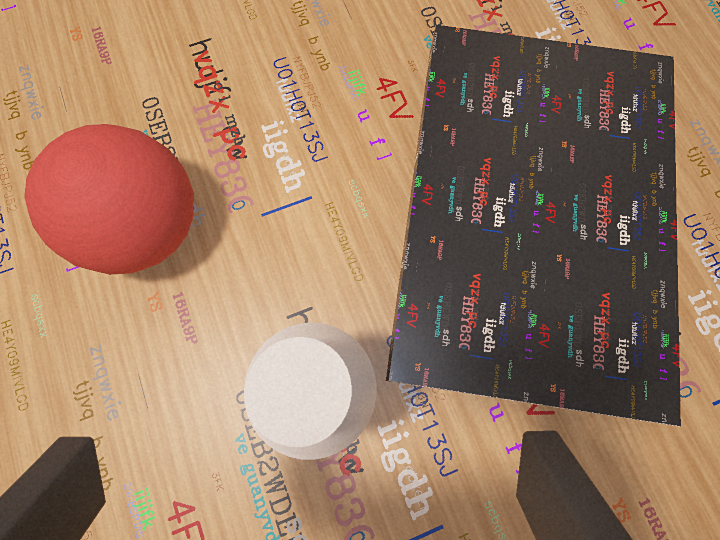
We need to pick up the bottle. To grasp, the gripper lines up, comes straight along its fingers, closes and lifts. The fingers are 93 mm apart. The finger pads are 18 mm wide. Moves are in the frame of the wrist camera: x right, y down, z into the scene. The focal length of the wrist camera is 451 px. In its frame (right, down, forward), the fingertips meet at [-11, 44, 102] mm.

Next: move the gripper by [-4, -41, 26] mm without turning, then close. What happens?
The fingers miss it, and close on air.
